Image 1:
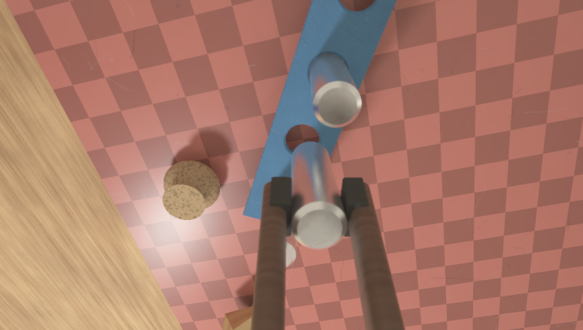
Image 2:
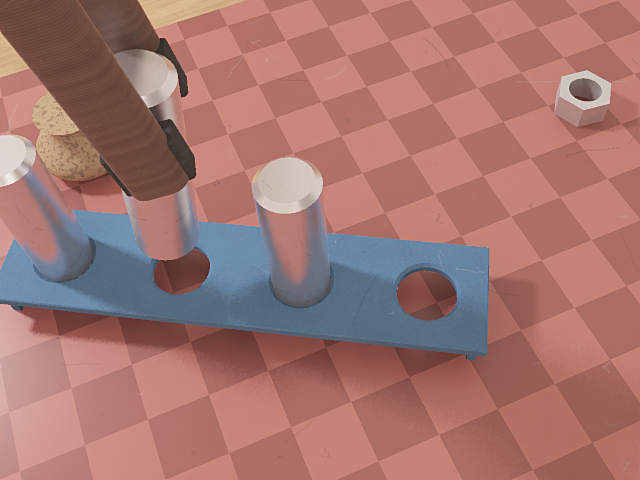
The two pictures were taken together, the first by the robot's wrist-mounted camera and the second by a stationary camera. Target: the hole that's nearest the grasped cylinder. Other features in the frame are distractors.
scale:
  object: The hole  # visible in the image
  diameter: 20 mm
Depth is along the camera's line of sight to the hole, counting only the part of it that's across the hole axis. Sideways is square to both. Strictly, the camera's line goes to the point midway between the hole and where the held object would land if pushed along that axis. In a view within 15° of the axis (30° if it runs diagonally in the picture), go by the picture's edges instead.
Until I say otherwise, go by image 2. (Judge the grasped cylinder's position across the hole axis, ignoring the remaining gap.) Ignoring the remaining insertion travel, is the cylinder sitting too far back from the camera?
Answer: No.

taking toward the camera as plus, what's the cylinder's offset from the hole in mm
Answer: +3.9 mm

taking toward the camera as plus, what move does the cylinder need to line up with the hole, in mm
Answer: -3.9 mm

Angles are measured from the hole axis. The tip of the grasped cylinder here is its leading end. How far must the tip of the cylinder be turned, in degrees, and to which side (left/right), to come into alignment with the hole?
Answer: 5.8 degrees, right
